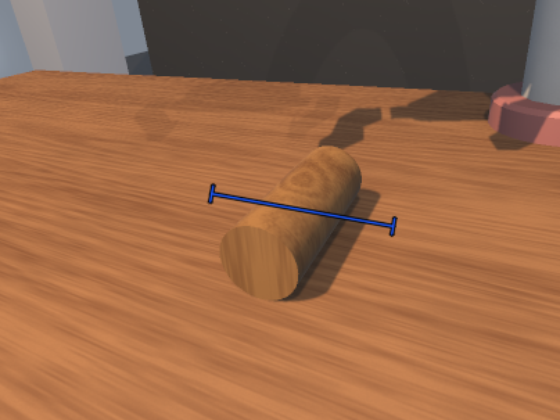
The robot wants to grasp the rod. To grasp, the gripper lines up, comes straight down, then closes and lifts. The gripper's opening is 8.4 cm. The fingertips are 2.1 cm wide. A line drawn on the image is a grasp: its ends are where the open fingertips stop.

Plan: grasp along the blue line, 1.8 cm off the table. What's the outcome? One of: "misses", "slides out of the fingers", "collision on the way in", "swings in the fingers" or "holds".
holds
